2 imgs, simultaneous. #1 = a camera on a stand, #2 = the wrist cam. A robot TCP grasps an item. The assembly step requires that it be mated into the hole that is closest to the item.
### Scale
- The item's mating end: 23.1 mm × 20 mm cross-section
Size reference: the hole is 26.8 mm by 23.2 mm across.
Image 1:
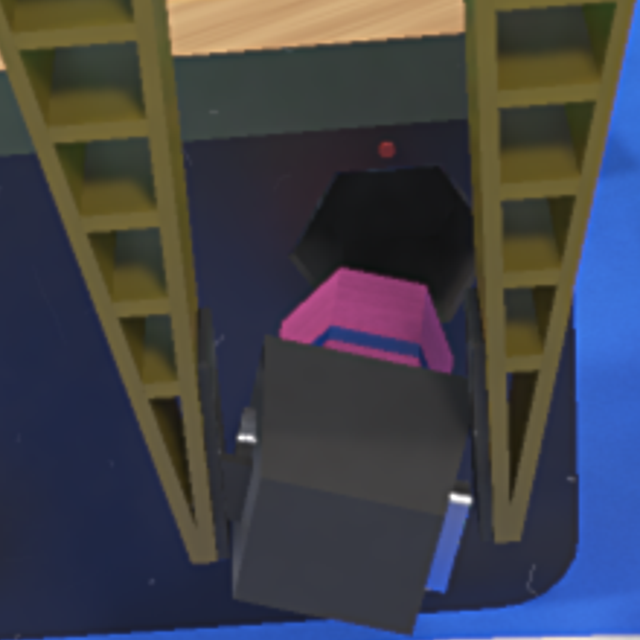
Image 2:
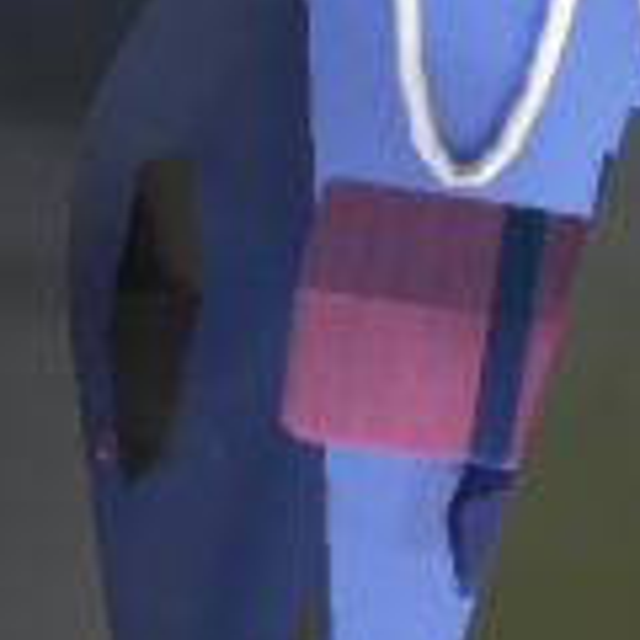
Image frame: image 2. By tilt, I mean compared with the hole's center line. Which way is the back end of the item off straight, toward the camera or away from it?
Away from the camera, by 5°.
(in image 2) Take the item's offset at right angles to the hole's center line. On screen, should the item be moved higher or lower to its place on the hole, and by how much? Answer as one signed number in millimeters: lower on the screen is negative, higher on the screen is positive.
-1.0 mm
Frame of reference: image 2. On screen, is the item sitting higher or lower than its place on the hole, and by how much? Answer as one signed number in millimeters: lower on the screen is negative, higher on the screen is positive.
+1.0 mm
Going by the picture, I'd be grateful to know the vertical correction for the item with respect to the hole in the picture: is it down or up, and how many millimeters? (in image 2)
Down, 1.0 mm
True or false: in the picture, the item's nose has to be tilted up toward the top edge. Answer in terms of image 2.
False
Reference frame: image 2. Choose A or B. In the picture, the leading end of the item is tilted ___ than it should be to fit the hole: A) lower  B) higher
B
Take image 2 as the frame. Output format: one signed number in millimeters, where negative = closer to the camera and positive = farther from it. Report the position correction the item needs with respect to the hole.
-8.4
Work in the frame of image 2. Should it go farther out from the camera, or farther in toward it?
Farther in toward the camera, 8.4 mm.
